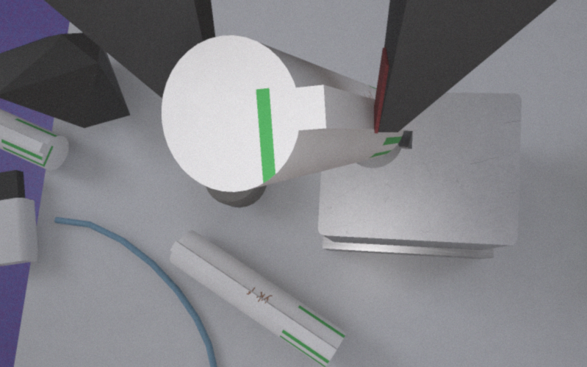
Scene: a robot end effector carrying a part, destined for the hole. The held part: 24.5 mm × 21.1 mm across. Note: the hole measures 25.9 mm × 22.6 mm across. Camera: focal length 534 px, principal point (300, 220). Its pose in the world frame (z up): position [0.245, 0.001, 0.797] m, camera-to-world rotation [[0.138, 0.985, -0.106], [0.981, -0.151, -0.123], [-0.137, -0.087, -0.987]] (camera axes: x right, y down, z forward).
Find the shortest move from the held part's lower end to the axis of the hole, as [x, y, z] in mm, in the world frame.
[-4.3, 1.4, 0.0]
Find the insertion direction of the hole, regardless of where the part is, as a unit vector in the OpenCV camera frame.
[0.14, 0.09, 0.99]
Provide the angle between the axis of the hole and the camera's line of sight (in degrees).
13.6
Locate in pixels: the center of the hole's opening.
(373, 138)
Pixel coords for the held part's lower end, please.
(370, 123)
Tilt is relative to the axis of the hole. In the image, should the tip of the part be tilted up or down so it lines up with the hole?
down
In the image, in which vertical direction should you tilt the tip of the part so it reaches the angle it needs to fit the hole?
Down
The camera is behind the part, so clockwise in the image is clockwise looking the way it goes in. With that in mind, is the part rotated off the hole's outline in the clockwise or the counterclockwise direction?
It's rotated off in the counterclockwise direction.
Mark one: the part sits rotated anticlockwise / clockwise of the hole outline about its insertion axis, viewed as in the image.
anticlockwise
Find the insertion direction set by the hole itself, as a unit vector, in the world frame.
[0.00, 0.00, -1.00]
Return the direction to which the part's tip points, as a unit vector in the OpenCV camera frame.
[0.32, -0.16, 0.93]
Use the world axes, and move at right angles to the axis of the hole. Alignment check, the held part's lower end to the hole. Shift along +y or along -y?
+y
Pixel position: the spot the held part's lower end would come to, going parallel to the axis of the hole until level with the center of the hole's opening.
(371, 150)
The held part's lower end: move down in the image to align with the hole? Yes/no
no
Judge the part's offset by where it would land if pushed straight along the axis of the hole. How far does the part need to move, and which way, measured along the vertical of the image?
4.5 mm toward the top
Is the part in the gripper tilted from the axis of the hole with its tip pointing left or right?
right
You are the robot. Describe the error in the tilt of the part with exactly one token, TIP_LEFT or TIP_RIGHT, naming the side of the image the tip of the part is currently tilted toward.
TIP_RIGHT
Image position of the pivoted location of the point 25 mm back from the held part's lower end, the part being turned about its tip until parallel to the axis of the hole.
(369, 98)
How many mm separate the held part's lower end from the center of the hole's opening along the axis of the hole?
Unclear when looking along the axis: probably 30 to 51 mm. A side view would settle it.
